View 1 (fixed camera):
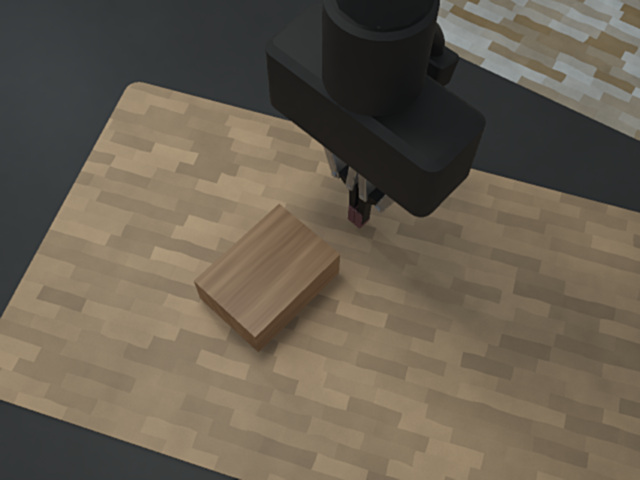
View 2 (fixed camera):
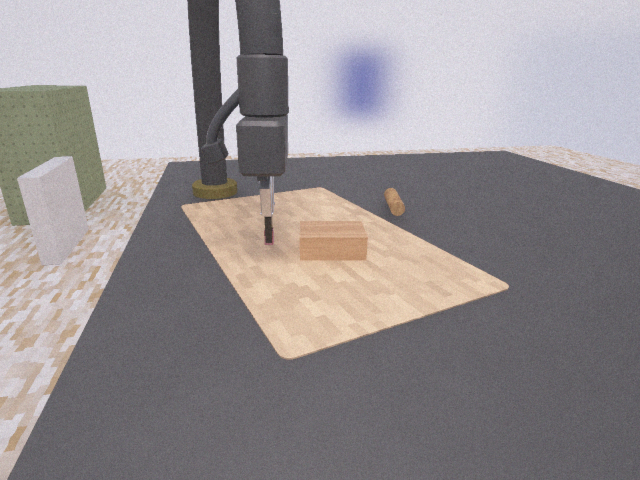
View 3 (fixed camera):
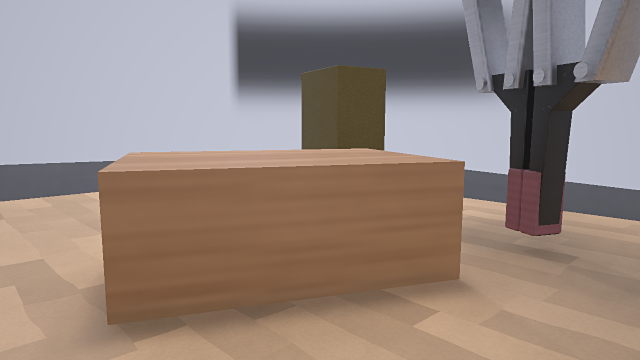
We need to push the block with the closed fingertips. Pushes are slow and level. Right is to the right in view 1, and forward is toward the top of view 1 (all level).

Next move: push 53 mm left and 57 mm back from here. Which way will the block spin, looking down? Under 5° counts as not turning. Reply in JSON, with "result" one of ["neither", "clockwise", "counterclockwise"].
{"result": "clockwise"}
